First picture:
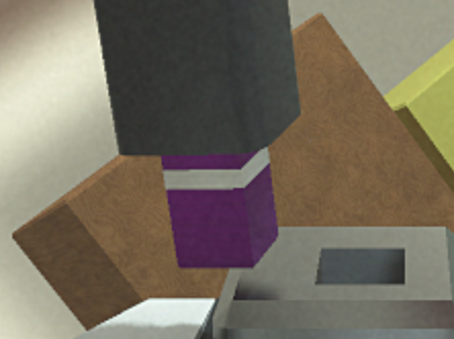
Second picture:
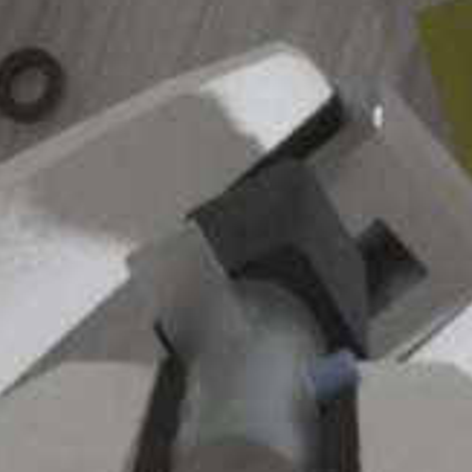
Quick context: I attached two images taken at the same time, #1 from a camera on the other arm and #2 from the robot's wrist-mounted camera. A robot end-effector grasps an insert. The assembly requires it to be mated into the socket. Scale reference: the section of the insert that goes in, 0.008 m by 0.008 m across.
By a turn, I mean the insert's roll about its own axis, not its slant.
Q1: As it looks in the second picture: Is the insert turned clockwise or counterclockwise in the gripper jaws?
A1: Counterclockwise

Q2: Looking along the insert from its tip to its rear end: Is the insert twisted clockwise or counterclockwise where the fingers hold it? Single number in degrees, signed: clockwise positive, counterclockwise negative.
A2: 28

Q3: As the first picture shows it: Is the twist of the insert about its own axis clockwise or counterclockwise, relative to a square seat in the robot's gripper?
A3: Counterclockwise

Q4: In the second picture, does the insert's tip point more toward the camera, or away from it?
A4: Away

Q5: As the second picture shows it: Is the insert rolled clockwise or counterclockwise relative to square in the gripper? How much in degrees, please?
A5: Counterclockwise, 28°
